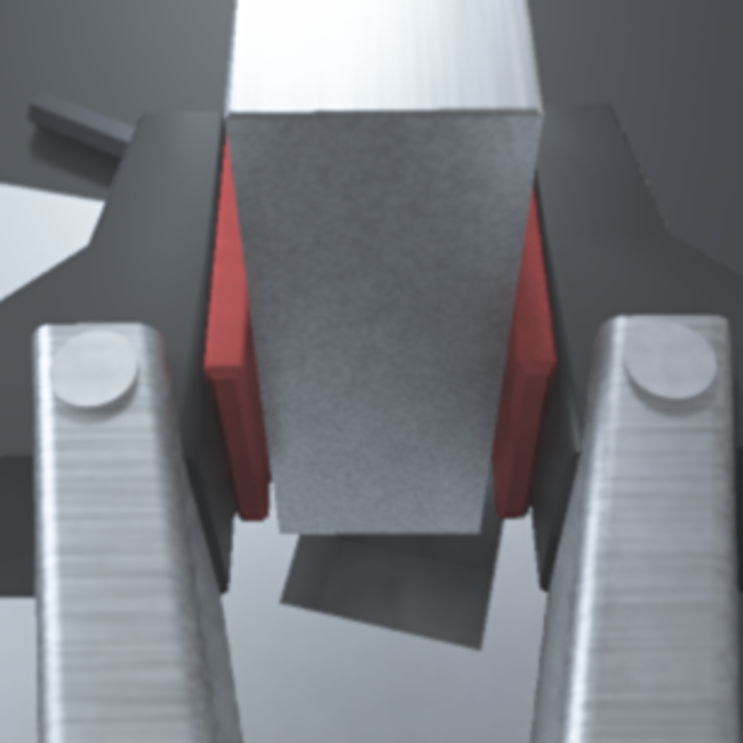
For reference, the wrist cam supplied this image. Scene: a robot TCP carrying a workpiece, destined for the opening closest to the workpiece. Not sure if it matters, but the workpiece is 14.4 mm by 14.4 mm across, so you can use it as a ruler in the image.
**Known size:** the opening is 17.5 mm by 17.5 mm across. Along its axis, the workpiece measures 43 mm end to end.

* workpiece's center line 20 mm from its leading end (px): (378, 290)
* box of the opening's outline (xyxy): [278, 428, 514, 651]
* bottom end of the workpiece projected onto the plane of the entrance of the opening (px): (379, 550)
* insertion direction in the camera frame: [0.03, 0.65, 0.76]
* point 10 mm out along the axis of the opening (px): (401, 478)
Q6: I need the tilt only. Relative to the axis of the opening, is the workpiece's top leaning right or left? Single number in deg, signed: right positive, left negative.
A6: 1
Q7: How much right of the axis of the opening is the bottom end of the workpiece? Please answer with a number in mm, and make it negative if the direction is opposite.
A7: -1.9
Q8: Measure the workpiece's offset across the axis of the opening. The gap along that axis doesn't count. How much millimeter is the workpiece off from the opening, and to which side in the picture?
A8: 1.9 mm to the left
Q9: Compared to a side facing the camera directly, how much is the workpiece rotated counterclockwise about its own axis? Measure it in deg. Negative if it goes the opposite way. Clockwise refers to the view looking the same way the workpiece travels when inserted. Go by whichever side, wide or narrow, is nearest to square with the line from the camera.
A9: 1
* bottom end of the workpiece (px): (377, 446)
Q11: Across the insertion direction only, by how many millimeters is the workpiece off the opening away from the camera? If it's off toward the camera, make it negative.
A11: -1.7 mm
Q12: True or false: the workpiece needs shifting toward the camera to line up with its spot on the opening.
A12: False
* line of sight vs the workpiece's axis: 29°
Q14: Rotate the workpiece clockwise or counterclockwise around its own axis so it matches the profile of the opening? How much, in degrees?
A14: 14° clockwise
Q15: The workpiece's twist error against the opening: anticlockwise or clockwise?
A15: The twist error is anticlockwise.
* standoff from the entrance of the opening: 18.2 mm
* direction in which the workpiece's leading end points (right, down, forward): [0.02, 0.65, 0.76]
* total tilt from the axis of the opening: 1°
